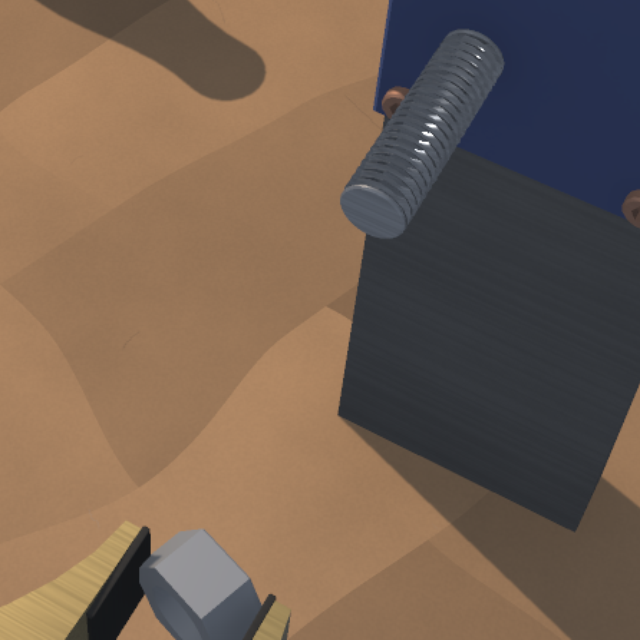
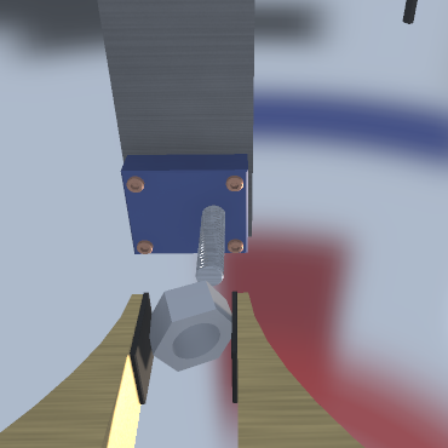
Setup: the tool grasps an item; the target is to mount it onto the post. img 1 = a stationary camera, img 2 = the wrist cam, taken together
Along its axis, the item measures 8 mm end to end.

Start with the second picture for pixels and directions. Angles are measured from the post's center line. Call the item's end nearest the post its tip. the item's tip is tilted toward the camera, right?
no
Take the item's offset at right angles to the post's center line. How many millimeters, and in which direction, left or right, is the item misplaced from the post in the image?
5.3 mm, left
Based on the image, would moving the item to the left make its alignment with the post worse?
Yes
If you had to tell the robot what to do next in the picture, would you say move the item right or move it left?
I'd say move it right.
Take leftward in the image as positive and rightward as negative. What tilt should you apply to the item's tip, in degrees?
-19°
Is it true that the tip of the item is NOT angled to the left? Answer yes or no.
no
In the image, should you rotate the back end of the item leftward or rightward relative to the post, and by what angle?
Leftward, 19°
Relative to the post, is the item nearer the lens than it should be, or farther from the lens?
Nearer
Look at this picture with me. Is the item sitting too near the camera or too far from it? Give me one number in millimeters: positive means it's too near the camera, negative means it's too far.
+33.5 mm
